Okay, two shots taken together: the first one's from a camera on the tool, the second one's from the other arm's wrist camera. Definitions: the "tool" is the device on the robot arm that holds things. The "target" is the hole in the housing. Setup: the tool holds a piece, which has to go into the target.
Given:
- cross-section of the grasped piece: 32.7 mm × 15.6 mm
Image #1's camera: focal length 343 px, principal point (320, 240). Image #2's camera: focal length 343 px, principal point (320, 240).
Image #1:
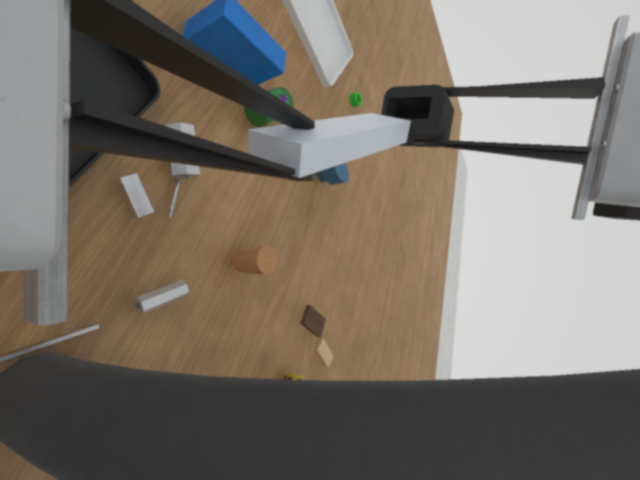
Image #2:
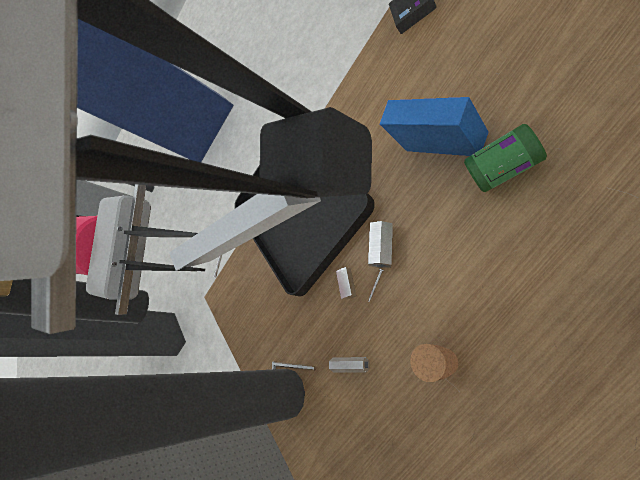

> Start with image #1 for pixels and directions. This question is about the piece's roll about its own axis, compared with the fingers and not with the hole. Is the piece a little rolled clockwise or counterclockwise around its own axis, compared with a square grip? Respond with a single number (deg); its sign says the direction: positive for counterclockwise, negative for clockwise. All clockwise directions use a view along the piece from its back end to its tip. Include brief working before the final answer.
Across its tip, its midline runs from (386, 137) to (390, 116)
Square in the fingers, that would run from (389, 138) to (387, 116)
So it's rolled about 19° clockwise
Answer: -19
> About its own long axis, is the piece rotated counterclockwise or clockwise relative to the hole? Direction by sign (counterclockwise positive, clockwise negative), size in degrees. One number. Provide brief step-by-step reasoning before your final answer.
Across its tip, its midline runs from (386, 137) to (390, 116)
Matched to the hole, that would run from (388, 138) to (388, 116)
So it's rolled about 10° clockwise
Answer: -10
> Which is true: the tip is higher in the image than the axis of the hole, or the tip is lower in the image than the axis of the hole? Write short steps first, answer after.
Tip at (388, 127), hole at (407, 108)
Gap along the axis ≈ 3.0 mm
Pushed straight in, it lands at (389, 128)
Its miss has a component of 17.3 px down in the image
Scale that way ≈ 1.32 px/mm
Offset = 17.3 / 1.32 = 13.1 mm
Answer: Lower
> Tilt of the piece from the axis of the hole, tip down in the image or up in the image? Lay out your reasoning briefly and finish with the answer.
Tip at (388, 127)
50 mm back along its center line: (356, 134)
If it were straight, that would be at (362, 105)
The difference has a component of 25.9 px down in the image
At about 1.55 px/mm, that's 25.9 / 1.55 = 16.7 mm
Its back end leans asin(16.7 / 50) = 20° that way, so its tip points up in the image
Answer: Up
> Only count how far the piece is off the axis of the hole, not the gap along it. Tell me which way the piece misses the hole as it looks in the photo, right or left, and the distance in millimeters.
Left, 14.0 millimeters
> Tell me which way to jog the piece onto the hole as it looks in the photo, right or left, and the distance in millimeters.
Right, 14.0 millimeters
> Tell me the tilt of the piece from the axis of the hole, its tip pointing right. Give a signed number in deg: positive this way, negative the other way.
7
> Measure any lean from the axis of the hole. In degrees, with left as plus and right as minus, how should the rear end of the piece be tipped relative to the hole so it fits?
-7°
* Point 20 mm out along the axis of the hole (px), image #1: (399, 98)
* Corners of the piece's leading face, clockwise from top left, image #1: (371, 113), (410, 120), (406, 142), (367, 133)
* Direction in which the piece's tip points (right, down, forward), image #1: [0.57, -0.34, 0.75]
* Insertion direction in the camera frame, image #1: [0.50, -0.01, 0.87]
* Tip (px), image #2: (300, 191)
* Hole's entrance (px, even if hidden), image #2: (292, 161)
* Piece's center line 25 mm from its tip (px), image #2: (273, 207)
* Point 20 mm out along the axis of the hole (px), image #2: (267, 165)
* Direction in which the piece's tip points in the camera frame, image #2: [0.73, -0.33, -0.60]
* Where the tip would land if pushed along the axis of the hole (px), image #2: (304, 190)
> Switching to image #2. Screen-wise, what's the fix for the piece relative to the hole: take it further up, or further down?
Take it further up on the screen.
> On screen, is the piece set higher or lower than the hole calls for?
lower
